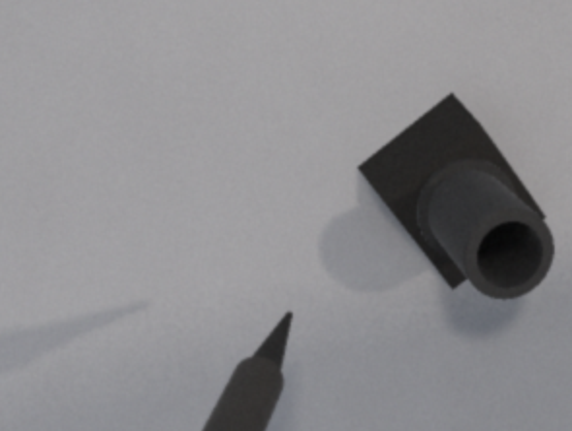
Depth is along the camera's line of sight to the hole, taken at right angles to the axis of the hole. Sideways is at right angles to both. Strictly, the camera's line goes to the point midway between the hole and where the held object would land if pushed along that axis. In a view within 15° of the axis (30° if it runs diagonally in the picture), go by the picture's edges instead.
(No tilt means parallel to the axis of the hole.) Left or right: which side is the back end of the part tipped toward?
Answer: Left
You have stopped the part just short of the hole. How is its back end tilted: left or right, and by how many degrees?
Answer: Left, 14°
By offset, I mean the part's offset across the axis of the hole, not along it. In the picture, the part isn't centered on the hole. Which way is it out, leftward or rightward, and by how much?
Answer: Leftward, 39.5 mm
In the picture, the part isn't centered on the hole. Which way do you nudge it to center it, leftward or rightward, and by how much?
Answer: Rightward, 39.5 mm
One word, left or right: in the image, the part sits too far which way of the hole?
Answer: left
